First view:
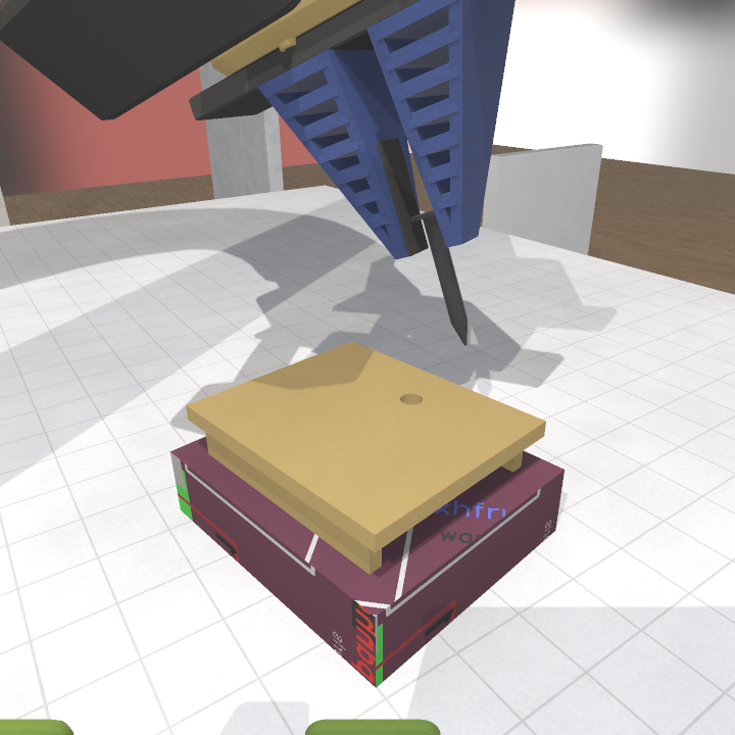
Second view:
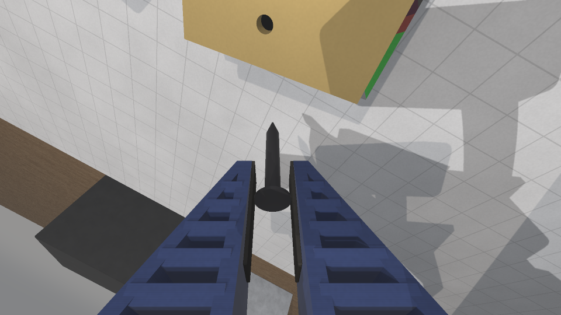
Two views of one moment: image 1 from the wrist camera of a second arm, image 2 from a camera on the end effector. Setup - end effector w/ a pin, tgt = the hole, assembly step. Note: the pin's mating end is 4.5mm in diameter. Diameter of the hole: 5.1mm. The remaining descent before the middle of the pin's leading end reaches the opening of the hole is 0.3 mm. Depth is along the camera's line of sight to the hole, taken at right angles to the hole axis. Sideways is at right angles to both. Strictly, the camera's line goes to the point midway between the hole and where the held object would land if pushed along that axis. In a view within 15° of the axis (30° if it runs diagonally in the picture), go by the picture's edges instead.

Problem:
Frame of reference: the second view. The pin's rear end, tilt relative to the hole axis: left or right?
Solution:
Right

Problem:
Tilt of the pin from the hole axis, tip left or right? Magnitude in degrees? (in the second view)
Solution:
Left, 16°

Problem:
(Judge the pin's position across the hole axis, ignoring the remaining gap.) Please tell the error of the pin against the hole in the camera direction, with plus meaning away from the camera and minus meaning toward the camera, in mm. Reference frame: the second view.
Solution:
+25 mm

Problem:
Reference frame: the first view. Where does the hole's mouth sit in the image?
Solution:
[411, 399]

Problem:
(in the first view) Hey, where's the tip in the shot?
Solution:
[465, 345]

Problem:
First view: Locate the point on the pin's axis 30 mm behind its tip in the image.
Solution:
[435, 234]

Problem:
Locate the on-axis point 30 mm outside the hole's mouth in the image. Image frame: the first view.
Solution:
[413, 269]

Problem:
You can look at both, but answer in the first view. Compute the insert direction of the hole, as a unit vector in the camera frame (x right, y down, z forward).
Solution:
[0.01, 0.90, 0.44]

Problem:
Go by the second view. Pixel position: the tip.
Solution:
[272, 122]

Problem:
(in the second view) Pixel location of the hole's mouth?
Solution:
[264, 24]

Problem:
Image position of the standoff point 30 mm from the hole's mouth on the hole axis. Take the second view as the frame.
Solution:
[211, 65]

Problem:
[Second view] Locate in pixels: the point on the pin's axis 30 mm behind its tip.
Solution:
[272, 184]

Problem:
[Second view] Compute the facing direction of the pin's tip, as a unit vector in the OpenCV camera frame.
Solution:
[0.00, -0.68, 0.73]

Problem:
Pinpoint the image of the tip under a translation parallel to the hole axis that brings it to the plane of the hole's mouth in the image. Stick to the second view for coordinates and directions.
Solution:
[272, 122]

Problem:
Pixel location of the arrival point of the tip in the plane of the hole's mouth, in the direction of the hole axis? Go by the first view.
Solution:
[465, 346]
